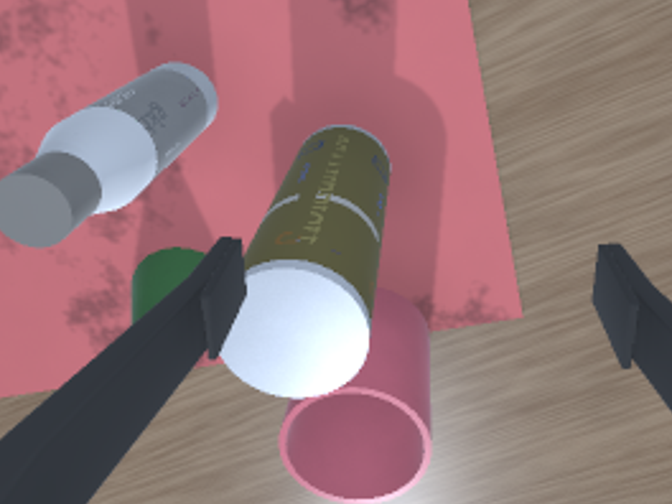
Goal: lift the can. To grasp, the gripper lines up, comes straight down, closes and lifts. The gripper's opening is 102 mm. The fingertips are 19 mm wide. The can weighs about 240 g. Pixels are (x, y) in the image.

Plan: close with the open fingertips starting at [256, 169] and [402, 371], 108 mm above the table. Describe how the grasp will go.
It's held firmly, and lifts cleanly.
